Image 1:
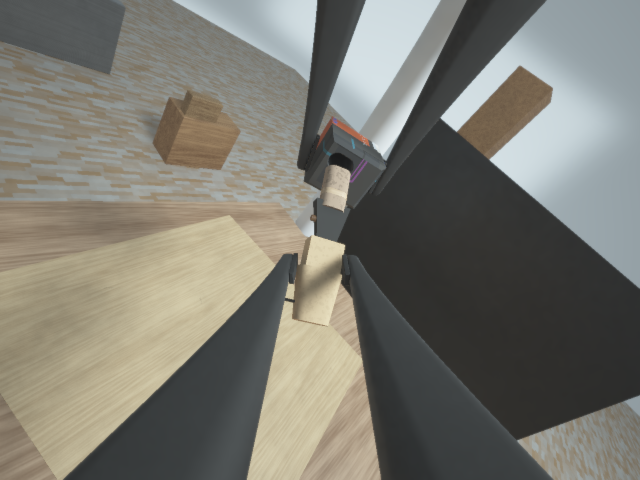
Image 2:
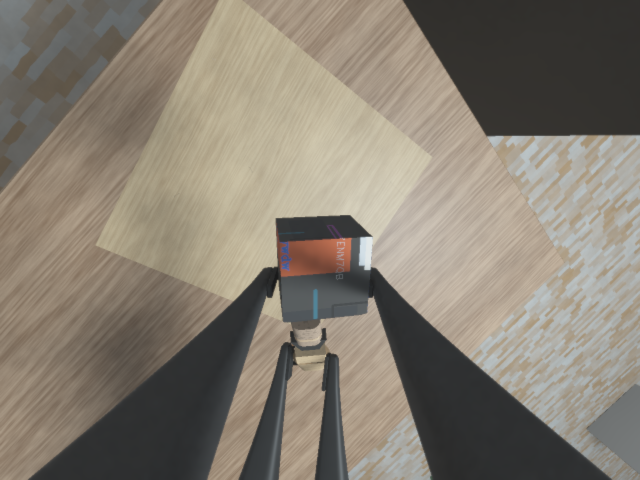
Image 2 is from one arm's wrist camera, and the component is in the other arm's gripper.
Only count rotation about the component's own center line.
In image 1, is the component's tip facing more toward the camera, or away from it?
away
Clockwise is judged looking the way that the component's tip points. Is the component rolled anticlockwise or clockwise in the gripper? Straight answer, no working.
clockwise
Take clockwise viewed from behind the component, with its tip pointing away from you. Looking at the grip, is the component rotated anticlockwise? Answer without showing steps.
no
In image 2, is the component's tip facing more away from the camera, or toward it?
toward
